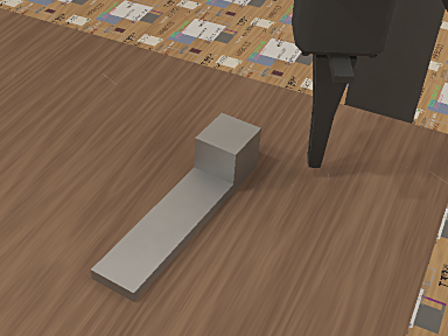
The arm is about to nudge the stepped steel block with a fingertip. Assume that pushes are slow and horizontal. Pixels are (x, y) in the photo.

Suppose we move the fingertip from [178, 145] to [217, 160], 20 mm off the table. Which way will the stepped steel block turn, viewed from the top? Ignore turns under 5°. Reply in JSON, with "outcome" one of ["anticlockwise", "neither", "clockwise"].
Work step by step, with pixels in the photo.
In the photo, it goes mostly right.
The center of mass is at [201, 184]. Projected to the push's height, it's at [202, 176].
The push's line passes above the center of mass.
Pushing right, above the center of mass, turns it clockwise.
Answer: {"outcome": "clockwise"}
